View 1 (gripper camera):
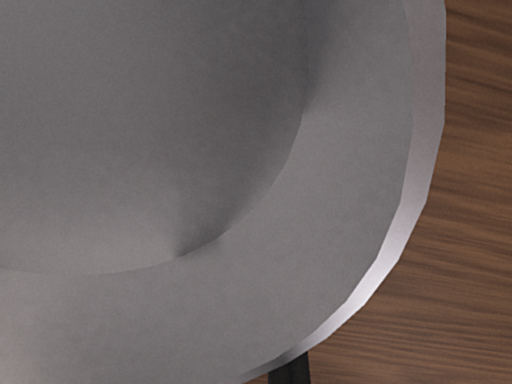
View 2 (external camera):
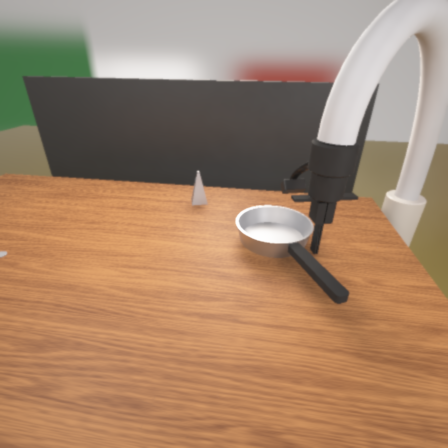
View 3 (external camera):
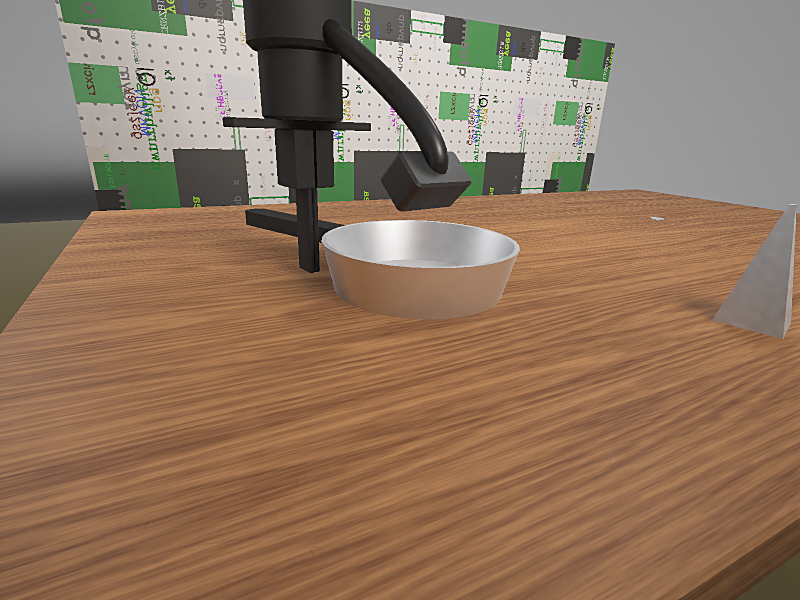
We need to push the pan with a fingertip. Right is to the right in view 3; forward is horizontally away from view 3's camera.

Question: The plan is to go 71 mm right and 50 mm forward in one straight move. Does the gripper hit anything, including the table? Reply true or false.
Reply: true
